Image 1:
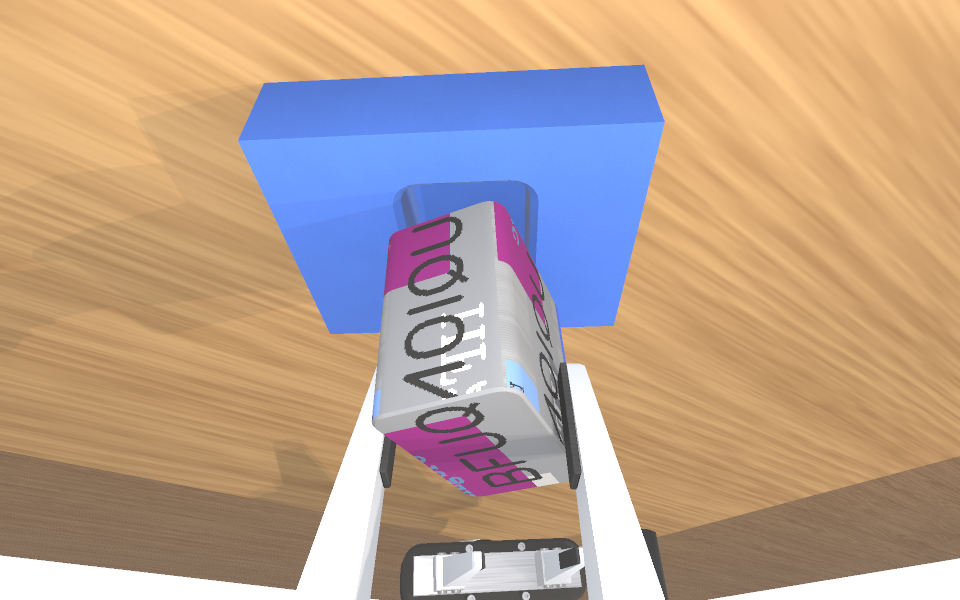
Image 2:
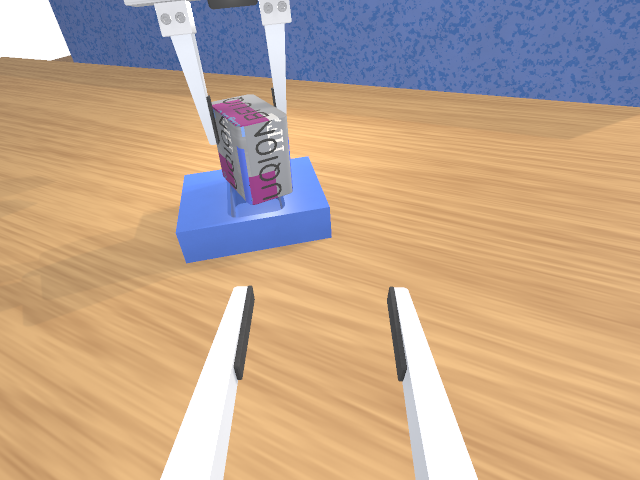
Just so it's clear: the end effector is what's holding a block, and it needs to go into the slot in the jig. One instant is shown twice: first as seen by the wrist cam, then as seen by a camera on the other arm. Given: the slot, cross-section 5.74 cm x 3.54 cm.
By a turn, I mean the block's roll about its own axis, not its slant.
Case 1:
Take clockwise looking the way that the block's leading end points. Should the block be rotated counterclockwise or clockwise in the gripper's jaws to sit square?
Clockwise
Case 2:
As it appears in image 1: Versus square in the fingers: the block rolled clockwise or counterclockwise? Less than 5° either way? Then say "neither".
Counterclockwise
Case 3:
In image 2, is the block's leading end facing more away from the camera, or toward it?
Away
